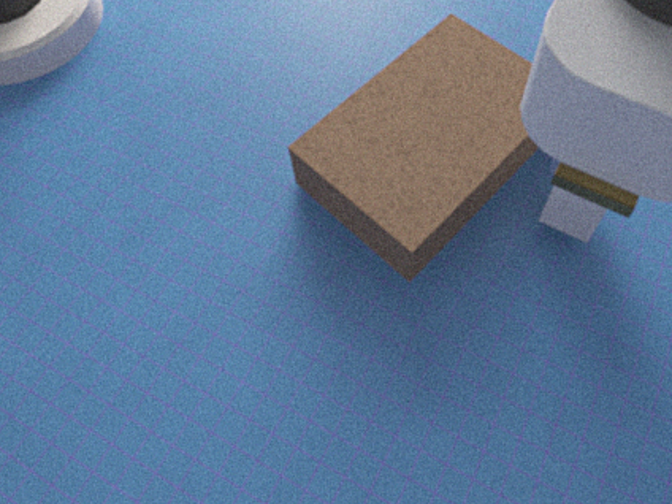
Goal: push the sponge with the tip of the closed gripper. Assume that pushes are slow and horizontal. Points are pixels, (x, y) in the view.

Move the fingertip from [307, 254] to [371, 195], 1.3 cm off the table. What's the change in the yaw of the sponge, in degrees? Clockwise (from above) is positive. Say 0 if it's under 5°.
0
